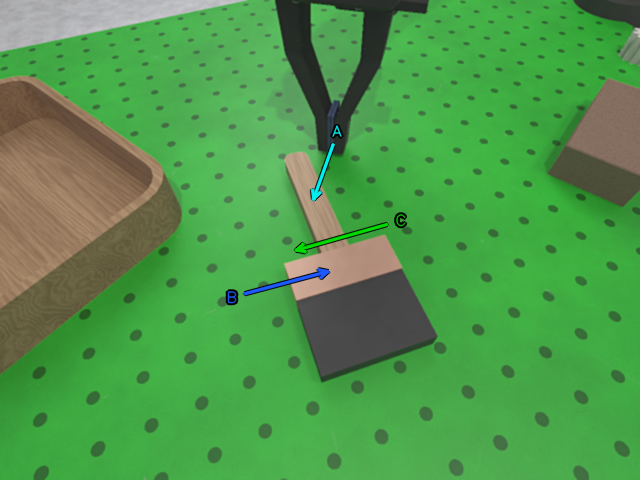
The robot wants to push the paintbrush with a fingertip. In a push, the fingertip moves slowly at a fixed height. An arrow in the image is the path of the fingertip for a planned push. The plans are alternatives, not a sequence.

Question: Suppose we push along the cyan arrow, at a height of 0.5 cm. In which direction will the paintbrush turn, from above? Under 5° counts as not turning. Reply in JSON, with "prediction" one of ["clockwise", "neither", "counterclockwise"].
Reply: {"prediction": "counterclockwise"}

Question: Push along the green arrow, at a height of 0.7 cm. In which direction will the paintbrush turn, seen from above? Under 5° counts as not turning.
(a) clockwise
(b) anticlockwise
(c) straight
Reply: b
